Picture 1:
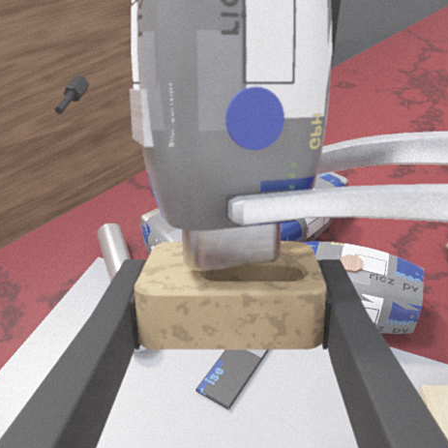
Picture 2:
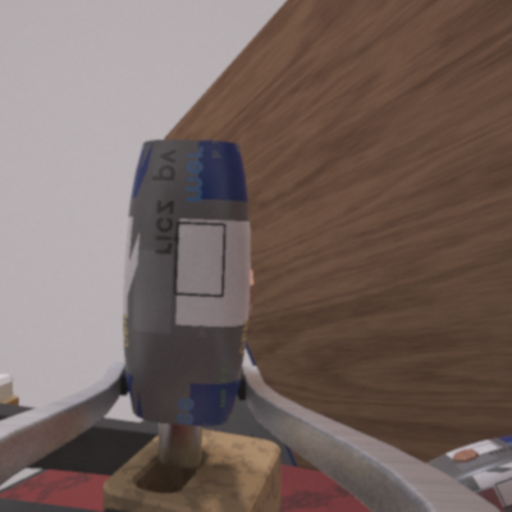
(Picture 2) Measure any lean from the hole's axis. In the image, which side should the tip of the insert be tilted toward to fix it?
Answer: Right
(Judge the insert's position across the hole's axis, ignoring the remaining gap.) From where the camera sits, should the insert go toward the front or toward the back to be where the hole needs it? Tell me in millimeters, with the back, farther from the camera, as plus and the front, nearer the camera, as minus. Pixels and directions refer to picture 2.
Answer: -5.4 mm
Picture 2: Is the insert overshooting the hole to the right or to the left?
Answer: right
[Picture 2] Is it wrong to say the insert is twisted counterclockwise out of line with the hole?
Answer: No
